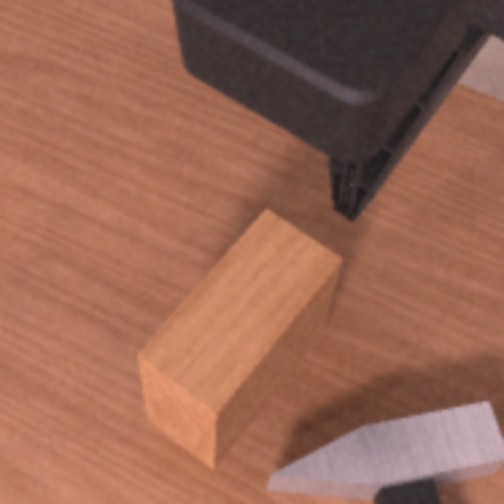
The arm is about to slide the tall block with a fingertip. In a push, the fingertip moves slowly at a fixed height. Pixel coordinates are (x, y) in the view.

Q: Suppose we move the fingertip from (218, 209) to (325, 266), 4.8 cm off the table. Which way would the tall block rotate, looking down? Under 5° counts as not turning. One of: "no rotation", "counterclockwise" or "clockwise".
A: clockwise
